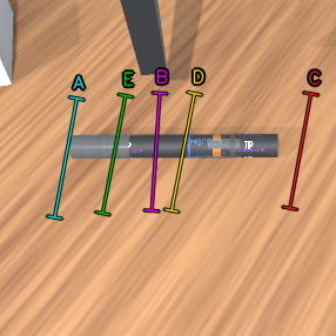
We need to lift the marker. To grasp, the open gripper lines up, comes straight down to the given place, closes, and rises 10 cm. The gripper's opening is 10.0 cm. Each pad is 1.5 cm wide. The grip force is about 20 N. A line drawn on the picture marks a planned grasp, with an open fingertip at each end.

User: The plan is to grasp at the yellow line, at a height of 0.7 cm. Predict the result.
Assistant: It's held firmly, and lifts cleanly.
